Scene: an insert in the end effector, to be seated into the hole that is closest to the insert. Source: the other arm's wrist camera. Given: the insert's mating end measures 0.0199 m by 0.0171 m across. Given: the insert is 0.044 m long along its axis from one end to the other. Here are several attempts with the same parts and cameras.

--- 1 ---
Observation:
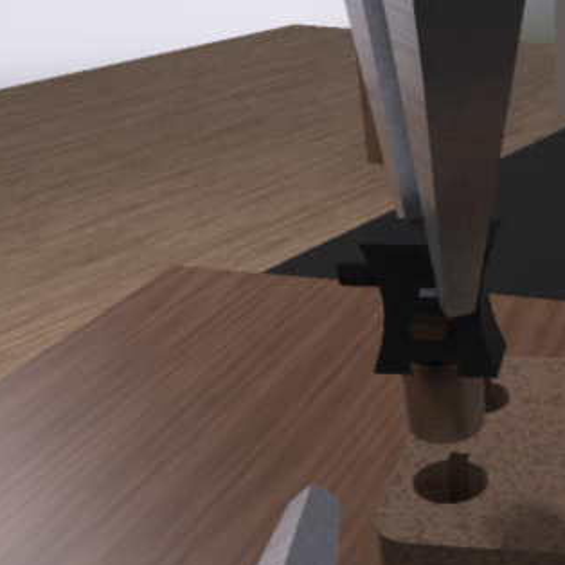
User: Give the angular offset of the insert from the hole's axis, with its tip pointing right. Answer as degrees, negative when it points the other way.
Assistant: 0

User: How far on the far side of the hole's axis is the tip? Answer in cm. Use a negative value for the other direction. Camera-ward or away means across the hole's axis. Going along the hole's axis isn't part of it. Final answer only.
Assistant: 0.0

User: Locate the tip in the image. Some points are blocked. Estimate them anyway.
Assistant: x=446, y=423

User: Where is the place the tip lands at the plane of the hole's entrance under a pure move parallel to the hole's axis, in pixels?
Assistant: x=450, y=481

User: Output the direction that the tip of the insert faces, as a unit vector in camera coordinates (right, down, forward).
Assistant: [0.03, 0.86, 0.51]

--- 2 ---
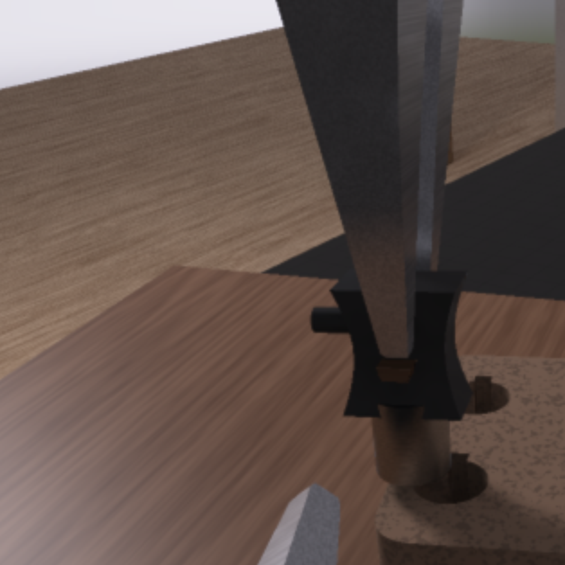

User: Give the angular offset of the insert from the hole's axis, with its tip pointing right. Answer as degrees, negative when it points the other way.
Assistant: -1

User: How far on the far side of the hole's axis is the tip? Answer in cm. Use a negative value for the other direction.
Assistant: 0.2

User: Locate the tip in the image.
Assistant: x=414, y=468

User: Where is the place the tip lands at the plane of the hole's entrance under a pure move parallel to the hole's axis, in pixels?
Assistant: x=415, y=480

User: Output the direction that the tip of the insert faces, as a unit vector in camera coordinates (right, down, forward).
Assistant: [0.03, 0.91, 0.41]

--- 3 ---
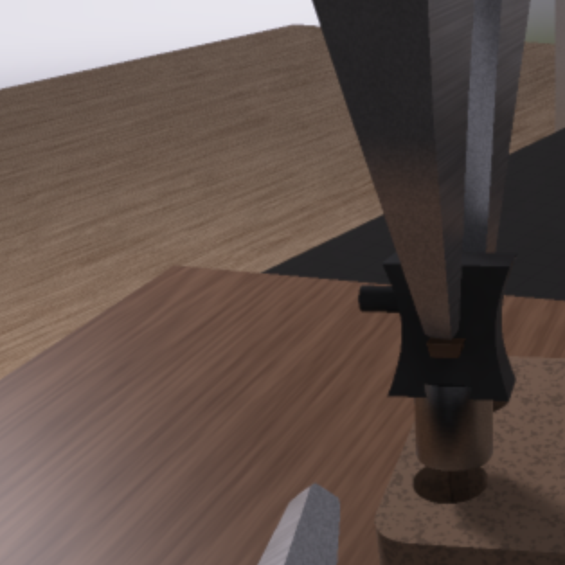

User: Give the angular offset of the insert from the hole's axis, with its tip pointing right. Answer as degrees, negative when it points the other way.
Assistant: -3

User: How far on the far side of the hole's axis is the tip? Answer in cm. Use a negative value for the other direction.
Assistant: -0.1

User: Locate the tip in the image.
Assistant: x=454, y=456

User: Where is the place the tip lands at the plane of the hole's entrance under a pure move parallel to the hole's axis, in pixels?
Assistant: x=456, y=484

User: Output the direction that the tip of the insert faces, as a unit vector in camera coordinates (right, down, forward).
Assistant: [0.00, 0.94, 0.33]

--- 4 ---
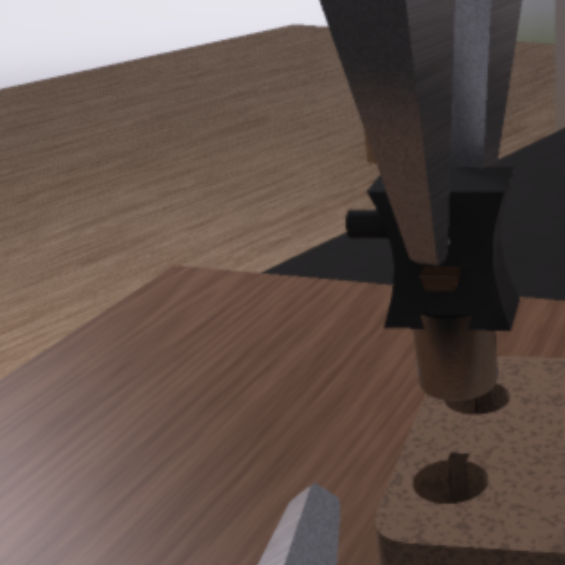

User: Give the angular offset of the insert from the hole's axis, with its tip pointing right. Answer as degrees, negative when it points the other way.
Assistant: 1

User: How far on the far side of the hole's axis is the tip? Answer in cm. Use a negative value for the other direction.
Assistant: 0.0

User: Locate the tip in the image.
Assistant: x=458, y=381

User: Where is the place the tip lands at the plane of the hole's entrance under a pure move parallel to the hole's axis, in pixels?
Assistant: x=465, y=479

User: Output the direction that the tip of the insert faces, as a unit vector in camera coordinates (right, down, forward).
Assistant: [0.05, 0.86, 0.51]

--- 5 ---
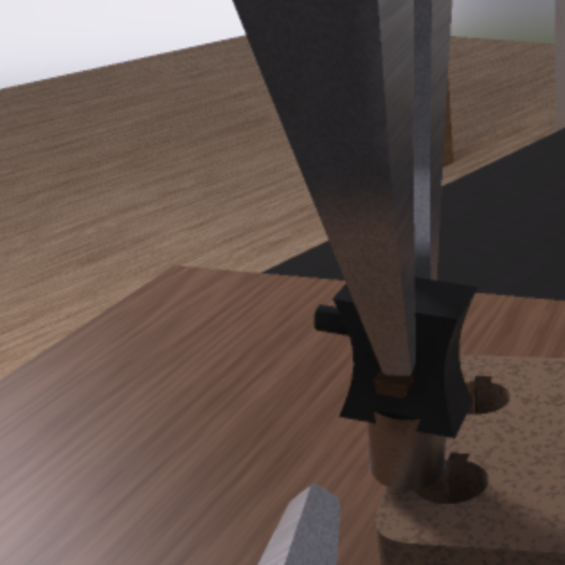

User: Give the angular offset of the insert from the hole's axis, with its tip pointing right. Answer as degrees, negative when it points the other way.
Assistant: -4

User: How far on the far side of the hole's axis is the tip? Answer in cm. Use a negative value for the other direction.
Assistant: 0.2

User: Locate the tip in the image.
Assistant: x=407, y=467

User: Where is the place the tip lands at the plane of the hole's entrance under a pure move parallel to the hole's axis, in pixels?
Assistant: x=408, y=479

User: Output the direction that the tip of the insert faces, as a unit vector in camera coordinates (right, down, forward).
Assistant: [-0.05, 0.84, 0.55]

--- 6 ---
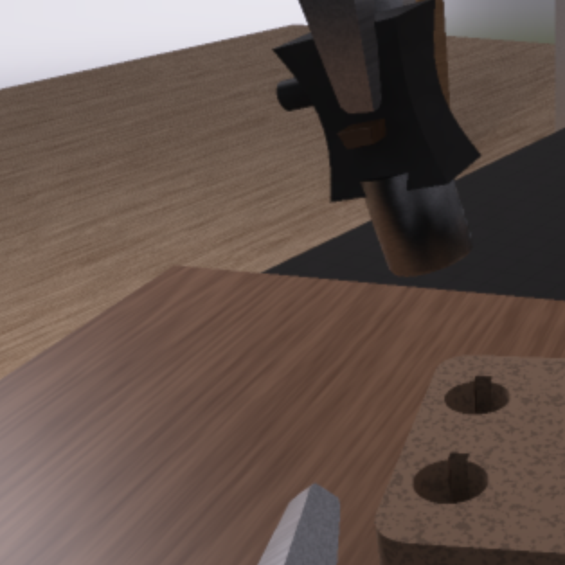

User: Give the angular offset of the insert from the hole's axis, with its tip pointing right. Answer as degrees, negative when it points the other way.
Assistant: 14

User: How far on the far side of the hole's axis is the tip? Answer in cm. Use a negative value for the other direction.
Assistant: -0.3

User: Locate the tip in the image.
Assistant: x=432, y=258

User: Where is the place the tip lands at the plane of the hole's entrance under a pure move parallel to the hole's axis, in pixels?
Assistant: x=449, y=489

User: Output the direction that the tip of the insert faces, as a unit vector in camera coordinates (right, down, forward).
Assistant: [0.27, 0.84, 0.46]

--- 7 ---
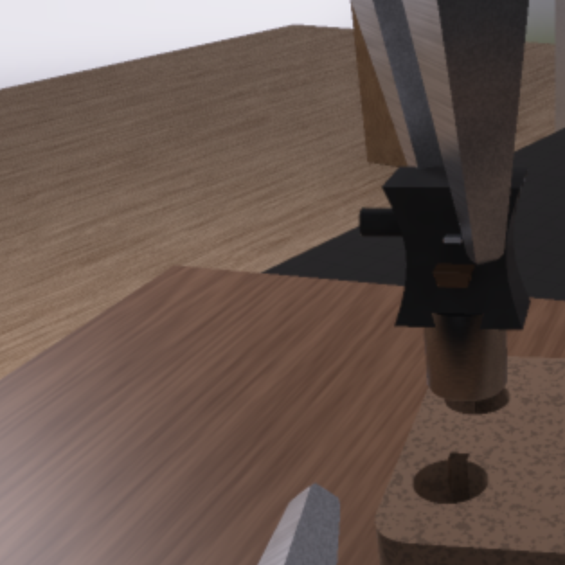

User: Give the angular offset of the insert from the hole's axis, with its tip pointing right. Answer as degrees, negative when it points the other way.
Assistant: 0

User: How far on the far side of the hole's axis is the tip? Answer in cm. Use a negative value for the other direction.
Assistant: -0.1

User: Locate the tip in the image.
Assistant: x=467, y=383

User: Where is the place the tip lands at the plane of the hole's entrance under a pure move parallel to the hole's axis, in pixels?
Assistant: x=473, y=482

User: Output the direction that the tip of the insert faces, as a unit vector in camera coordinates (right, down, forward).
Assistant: [0.03, 0.88, 0.47]

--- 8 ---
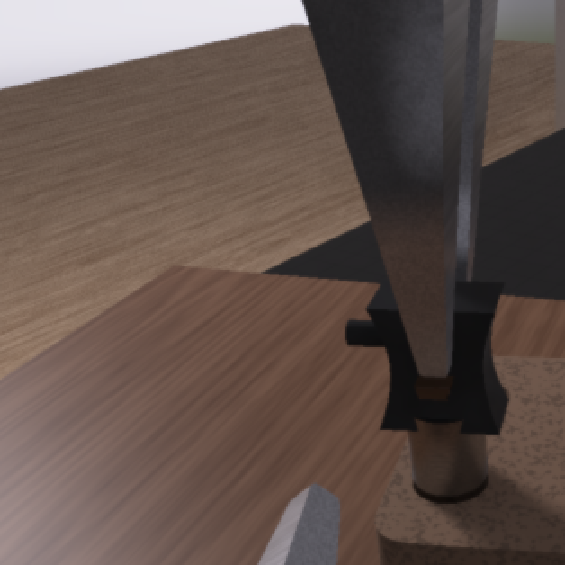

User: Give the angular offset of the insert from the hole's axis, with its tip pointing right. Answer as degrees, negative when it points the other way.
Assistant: 0

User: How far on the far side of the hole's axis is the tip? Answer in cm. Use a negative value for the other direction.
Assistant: 0.0

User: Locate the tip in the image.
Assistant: x=450, y=474

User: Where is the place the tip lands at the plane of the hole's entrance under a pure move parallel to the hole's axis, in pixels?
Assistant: x=450, y=481

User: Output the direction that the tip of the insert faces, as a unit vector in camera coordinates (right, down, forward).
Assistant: [0.03, 0.86, 0.51]
